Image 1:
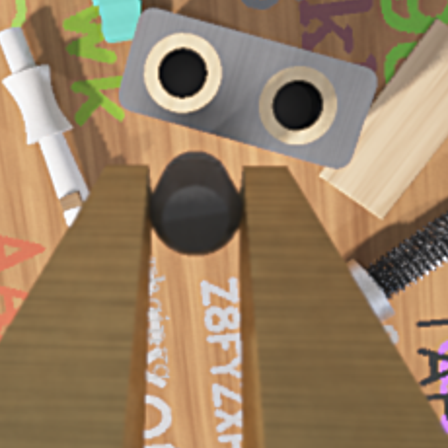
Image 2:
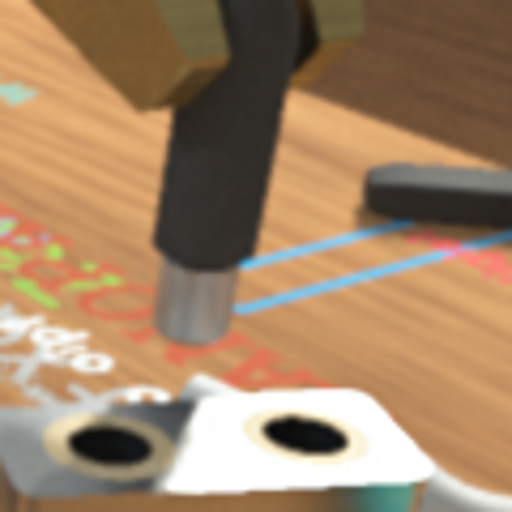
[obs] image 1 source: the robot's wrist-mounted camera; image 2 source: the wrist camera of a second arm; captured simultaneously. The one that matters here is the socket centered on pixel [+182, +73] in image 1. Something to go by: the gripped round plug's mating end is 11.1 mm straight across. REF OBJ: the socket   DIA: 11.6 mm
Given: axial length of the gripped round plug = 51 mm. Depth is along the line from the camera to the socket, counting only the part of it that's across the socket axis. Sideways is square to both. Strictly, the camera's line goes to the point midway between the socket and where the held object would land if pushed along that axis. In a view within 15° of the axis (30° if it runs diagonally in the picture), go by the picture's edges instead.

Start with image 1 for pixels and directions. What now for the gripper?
Shift the gripped round plug 3.1 mm to the left and 23.6 mm toward the top of the picture. Then slide it straight in.

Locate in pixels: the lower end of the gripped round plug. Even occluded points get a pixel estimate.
(195, 178)

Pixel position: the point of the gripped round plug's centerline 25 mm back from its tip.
(195, 193)

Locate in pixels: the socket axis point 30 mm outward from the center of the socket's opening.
(178, 61)

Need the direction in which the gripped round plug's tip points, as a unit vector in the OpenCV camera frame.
[0.07, -0.17, 0.98]

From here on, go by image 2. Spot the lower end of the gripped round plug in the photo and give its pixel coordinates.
(187, 335)

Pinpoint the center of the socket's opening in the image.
(305, 435)

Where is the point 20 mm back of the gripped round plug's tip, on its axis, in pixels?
(210, 206)

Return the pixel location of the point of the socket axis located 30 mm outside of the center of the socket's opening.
(354, 230)

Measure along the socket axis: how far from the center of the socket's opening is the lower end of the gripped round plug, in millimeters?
4.8 mm

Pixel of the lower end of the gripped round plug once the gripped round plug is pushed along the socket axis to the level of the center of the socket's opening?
(182, 364)

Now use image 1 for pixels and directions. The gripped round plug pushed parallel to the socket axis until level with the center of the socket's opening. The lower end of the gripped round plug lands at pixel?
(195, 176)
